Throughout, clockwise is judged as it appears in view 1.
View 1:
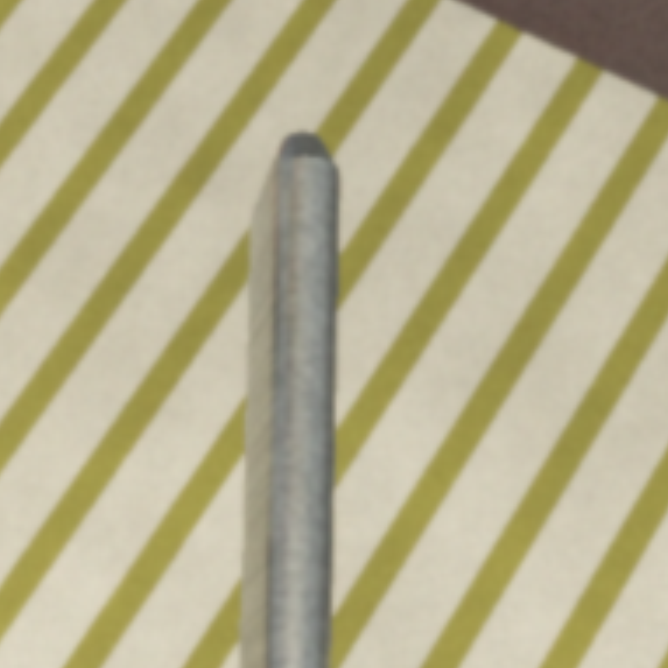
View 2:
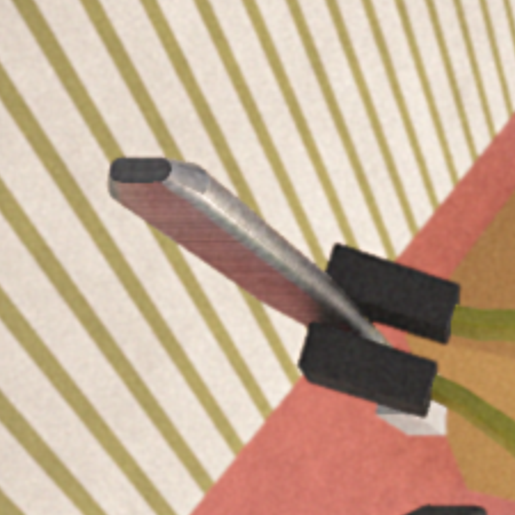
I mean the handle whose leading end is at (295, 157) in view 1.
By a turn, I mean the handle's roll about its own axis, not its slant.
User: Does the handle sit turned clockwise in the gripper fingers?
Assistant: Yes
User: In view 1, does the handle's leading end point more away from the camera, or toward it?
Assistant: Away
